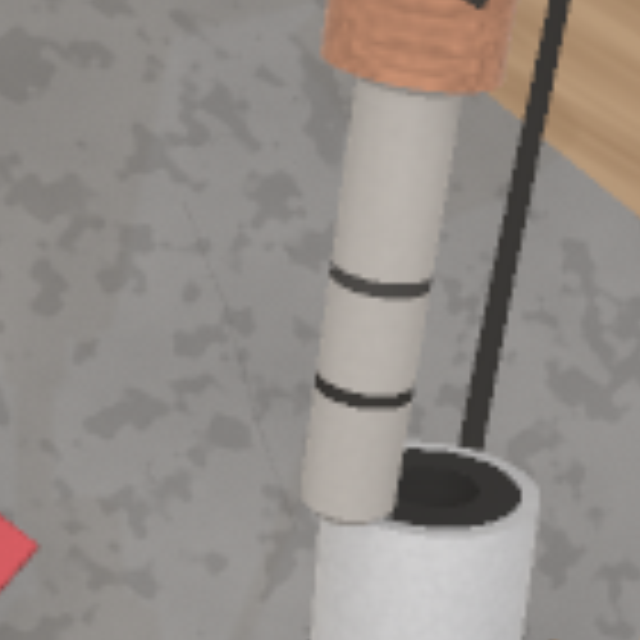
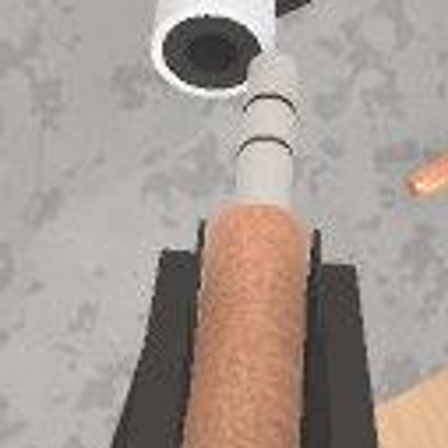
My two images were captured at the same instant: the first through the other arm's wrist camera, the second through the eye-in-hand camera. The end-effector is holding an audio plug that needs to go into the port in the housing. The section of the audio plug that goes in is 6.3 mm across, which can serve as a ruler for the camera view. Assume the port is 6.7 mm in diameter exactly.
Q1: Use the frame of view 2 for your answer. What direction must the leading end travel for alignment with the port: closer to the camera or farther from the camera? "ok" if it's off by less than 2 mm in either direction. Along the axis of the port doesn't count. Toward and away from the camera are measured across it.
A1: ok

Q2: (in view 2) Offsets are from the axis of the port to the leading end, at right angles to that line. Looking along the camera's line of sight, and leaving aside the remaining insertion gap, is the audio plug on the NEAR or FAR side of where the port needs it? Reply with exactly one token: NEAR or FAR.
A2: FAR

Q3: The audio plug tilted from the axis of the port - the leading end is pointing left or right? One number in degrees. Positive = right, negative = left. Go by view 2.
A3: 1

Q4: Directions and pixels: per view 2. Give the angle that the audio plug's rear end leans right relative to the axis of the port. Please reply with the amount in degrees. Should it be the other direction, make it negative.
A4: -1

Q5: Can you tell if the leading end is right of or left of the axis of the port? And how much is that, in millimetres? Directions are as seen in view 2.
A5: 7.9 mm right

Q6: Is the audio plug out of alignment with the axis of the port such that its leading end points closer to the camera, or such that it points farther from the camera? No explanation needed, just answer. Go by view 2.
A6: Farther
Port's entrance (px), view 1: (431, 487)
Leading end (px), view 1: (345, 510)
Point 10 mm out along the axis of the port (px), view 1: (445, 354)
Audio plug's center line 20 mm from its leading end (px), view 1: (388, 227)
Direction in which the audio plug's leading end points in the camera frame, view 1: [-0.16, 0.88, 0.45]
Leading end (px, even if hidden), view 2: (274, 66)
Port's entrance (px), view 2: (212, 53)
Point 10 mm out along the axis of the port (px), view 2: (206, 109)
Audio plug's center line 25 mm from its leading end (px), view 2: (261, 206)
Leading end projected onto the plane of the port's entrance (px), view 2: (274, 64)
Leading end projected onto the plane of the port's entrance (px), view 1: (345, 514)
